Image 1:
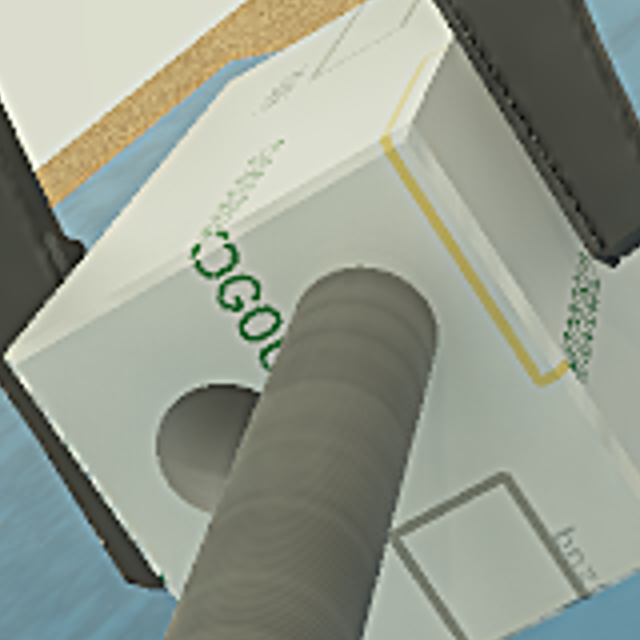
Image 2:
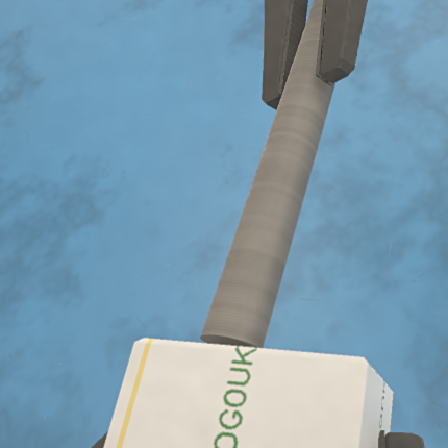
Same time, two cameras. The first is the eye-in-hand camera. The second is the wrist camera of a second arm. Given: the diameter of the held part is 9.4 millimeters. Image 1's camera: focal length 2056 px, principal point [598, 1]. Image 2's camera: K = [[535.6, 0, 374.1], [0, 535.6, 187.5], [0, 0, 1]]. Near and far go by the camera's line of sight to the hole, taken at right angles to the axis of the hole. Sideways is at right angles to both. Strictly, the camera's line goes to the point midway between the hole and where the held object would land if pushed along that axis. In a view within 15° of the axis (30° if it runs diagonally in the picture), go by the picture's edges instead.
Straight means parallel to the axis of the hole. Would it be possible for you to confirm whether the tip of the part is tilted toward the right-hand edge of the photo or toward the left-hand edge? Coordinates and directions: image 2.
It is tilted toward the left-hand edge.

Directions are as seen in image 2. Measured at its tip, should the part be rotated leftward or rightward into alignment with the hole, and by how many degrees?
Rightward, 4.7°

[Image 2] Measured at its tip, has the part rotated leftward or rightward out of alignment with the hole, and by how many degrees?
Leftward, 4.7°

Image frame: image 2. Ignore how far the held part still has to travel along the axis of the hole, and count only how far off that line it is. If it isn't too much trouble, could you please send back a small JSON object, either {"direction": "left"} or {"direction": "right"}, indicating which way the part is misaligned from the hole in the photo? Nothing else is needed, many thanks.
{"direction": "left"}

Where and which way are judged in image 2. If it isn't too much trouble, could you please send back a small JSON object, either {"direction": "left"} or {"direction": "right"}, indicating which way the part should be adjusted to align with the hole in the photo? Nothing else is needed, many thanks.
{"direction": "right"}

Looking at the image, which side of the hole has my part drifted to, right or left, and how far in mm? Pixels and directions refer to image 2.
Left, 13.1 mm

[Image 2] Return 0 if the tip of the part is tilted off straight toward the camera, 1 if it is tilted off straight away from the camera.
0

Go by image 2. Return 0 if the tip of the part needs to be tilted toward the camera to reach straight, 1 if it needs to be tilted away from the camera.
1
